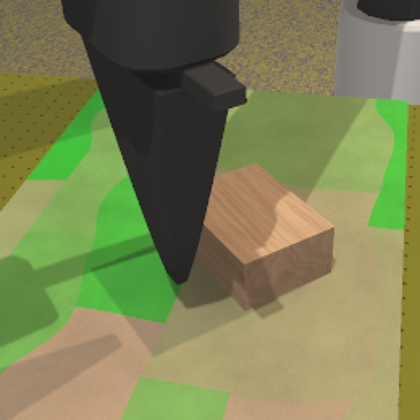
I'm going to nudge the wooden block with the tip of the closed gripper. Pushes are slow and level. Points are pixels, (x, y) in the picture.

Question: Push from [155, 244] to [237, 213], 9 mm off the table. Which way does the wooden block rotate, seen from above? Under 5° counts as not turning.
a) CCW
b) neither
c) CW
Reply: c
